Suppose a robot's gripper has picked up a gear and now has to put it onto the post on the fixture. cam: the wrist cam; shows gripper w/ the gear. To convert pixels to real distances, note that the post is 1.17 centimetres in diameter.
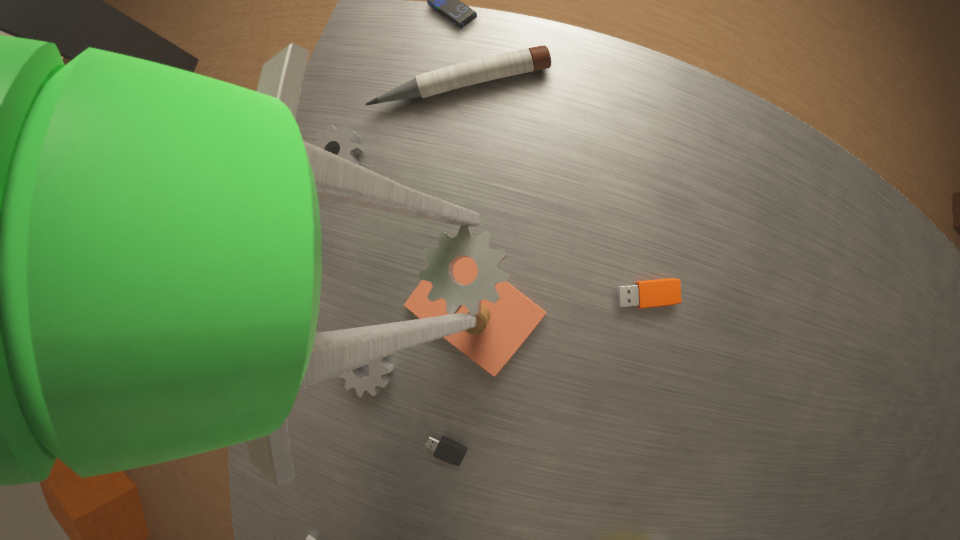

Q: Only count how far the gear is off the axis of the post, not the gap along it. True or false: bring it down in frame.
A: True

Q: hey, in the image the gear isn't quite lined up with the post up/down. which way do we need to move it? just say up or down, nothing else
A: down

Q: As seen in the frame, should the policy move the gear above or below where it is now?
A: Below

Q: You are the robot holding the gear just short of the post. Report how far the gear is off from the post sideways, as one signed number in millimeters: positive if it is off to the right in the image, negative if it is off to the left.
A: -1.2 mm
